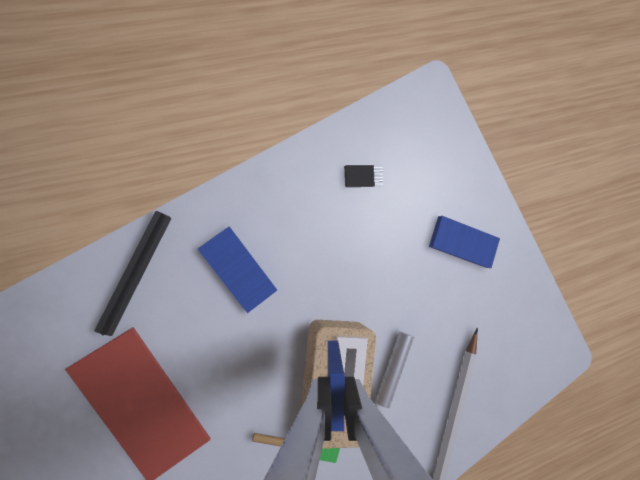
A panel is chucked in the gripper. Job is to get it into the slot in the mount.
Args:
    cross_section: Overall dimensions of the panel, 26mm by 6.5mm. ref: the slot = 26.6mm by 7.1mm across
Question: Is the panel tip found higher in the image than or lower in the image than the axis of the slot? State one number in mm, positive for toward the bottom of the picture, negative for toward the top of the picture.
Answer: -12.4
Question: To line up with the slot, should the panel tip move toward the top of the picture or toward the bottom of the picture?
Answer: down
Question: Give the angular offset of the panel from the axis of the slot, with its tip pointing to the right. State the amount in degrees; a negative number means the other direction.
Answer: 13
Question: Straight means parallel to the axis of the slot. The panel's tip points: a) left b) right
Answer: b
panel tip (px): (332, 361)
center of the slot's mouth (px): (349, 368)
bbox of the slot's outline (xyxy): [342, 348, 356, 388]
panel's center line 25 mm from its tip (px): (334, 377)
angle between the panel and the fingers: 0°
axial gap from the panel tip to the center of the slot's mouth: 20.3 mm
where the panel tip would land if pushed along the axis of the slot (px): (324, 351)
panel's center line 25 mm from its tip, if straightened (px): (345, 376)
